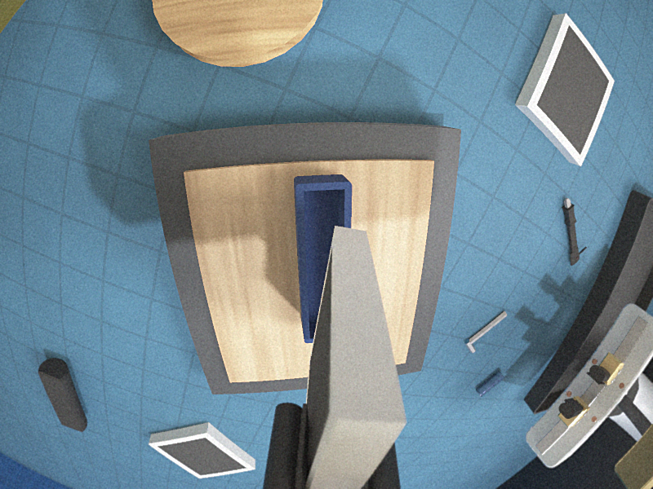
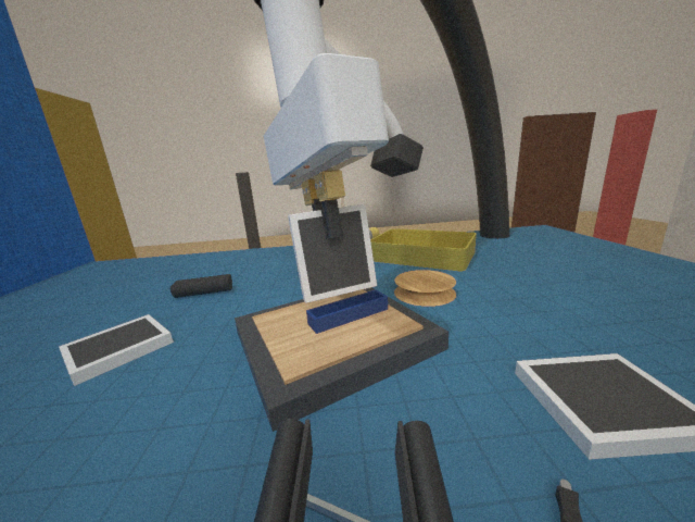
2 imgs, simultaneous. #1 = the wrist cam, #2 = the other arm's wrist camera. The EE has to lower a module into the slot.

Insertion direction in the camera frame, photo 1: [-0.15, -0.41, 0.90]
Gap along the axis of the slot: 0.0127 m
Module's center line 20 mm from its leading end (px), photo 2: (337, 271)

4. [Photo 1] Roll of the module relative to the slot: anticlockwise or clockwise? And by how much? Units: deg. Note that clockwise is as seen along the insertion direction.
9.7° clockwise
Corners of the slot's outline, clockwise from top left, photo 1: (303, 191), (344, 189), (342, 335), (309, 338)
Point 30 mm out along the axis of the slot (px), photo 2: (346, 272)
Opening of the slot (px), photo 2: (348, 303)
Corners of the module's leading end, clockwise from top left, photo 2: (303, 300), (372, 283), (376, 285), (305, 303)

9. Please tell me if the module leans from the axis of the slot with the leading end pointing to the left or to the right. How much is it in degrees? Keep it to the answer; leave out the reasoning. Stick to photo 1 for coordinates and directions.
9.9° right

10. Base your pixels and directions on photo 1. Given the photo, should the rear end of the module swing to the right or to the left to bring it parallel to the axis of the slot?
Right
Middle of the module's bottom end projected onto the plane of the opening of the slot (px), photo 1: (328, 287)
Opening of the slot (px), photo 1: (325, 273)
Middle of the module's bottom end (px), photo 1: (334, 305)
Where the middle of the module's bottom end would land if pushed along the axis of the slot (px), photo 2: (341, 305)
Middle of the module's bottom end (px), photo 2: (340, 292)
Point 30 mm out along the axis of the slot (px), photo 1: (339, 317)
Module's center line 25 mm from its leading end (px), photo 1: (334, 350)

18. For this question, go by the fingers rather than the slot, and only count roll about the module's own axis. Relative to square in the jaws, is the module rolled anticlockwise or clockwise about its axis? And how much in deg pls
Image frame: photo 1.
9.6° clockwise

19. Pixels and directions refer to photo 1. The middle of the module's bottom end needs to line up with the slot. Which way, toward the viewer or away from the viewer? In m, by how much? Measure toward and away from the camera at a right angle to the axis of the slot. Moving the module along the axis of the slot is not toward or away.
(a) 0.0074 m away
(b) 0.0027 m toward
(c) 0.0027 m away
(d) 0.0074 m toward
d

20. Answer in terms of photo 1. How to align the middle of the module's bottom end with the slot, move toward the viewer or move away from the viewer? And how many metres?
0.0074 m toward

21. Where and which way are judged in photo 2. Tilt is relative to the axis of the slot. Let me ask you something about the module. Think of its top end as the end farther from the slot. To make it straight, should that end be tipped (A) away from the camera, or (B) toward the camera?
B
